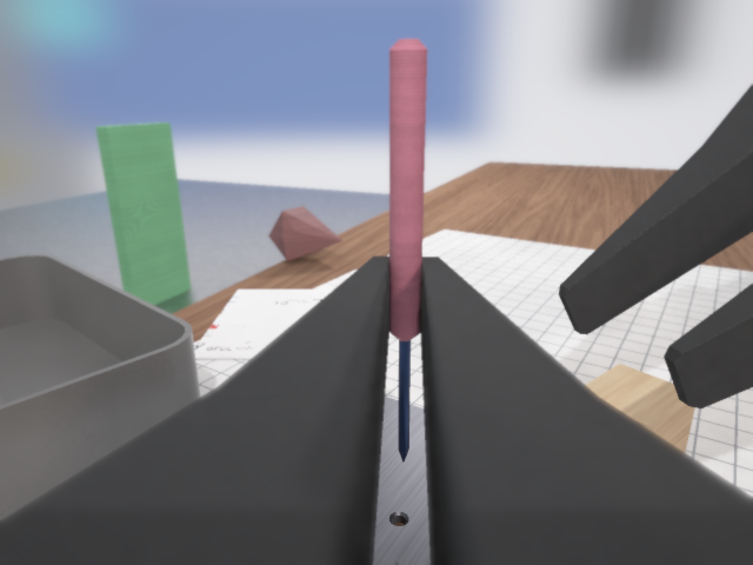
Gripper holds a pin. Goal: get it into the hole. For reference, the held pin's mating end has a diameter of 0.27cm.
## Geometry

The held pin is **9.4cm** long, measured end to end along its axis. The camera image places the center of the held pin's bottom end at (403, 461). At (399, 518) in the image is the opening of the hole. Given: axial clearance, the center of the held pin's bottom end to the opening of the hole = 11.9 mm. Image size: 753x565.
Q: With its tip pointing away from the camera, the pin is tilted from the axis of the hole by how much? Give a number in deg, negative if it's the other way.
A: 4
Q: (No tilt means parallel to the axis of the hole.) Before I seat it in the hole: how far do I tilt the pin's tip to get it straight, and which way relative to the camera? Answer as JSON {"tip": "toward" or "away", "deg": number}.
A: {"tip": "toward", "deg": 4}
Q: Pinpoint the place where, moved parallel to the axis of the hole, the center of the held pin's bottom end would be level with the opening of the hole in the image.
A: (402, 500)
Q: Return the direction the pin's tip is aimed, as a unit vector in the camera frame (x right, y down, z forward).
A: [0.01, 0.92, 0.40]
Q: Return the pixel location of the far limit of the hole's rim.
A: (399, 513)
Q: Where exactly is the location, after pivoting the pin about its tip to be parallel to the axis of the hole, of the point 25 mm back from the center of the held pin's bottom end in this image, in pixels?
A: (404, 370)
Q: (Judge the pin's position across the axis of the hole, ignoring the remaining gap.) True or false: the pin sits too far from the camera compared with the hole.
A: True
